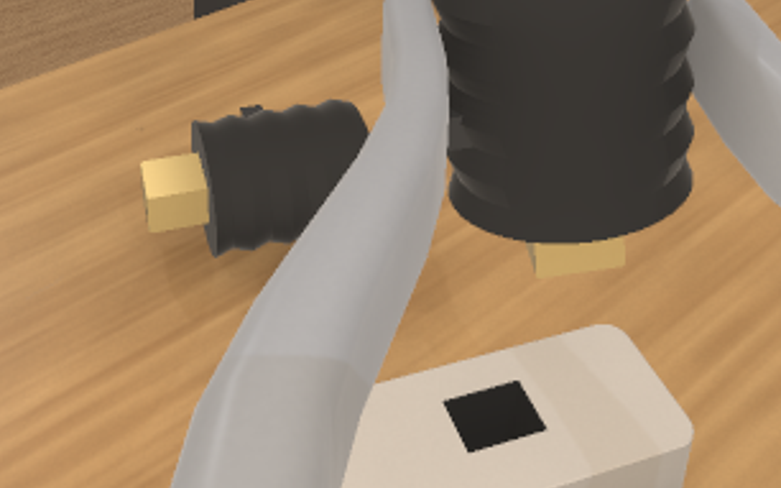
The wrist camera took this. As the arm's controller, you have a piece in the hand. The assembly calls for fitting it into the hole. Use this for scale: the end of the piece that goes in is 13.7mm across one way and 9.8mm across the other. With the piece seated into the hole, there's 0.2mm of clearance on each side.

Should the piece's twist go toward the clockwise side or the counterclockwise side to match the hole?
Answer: counterclockwise
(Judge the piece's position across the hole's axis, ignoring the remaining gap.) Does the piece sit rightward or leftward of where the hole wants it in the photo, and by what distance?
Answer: Rightward, 9.1 mm
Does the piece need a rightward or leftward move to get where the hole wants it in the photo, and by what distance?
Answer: Leftward, 9.1 mm
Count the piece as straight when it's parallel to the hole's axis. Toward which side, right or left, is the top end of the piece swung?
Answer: left
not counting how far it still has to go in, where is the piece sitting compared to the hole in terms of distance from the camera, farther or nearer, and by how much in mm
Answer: farther, 3.1 mm
